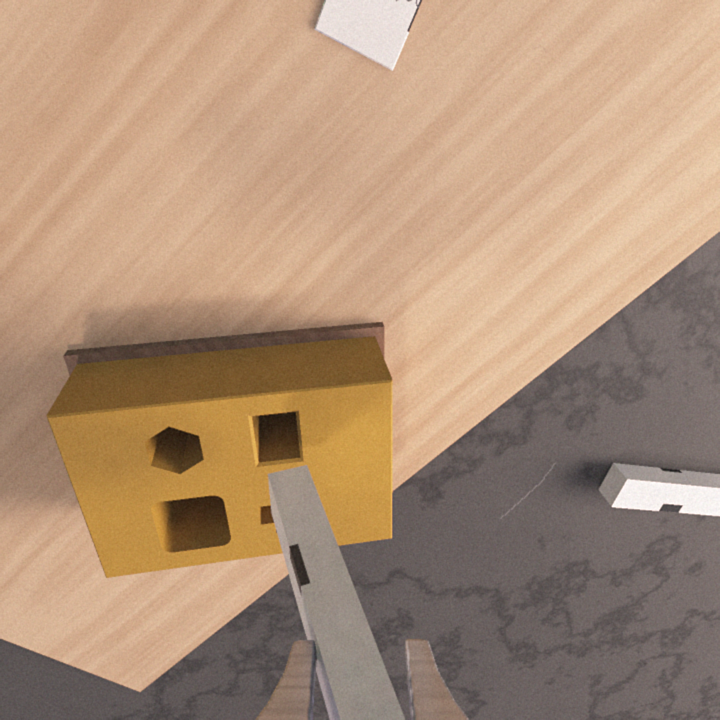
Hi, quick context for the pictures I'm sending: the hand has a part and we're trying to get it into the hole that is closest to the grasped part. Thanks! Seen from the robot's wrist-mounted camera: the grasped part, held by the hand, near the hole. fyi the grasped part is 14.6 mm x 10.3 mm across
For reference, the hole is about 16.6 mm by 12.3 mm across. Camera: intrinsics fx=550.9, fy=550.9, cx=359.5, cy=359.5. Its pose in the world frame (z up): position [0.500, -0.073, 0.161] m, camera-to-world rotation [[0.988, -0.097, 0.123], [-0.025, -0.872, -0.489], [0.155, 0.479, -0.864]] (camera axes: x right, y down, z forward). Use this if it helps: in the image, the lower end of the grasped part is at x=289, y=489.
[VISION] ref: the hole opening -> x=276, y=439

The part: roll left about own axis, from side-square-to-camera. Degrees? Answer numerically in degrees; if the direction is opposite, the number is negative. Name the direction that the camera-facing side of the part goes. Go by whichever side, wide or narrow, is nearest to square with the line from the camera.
-9.8
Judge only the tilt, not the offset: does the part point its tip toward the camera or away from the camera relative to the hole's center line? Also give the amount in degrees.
Toward, 3.9°
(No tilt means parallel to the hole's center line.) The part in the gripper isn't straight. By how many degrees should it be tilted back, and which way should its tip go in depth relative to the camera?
3.9°, tip away from the camera
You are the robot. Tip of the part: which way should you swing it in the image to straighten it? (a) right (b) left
a
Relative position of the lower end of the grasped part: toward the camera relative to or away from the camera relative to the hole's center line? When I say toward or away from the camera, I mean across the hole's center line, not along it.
Away
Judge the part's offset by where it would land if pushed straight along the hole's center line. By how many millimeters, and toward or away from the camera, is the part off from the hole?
4 mm away from the camera.
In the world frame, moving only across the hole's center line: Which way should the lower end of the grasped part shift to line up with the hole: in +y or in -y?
+y
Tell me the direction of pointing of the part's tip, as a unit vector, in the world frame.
[-0.18, 0.08, -0.98]
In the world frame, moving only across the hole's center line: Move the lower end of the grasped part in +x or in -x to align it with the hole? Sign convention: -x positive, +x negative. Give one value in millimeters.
+2
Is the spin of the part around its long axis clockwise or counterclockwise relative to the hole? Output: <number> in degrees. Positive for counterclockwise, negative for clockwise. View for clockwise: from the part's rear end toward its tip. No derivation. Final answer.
-1.5
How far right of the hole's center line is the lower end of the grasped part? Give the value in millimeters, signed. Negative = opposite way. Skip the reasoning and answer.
+3
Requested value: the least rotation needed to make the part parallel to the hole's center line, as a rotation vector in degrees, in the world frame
[-4, -11, 0]
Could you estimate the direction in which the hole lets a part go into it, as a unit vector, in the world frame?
[0.00, 0.00, -1.00]
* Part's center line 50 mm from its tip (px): x=349, y=672
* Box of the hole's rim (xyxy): [251, 413, 300, 464]
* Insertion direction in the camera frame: [-0.15, -0.48, 0.86]
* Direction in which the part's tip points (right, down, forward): [-0.33, -0.52, 0.79]
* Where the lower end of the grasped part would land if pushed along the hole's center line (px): x=286, y=449
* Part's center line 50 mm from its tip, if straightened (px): x=300, y=673
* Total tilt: 11.5°
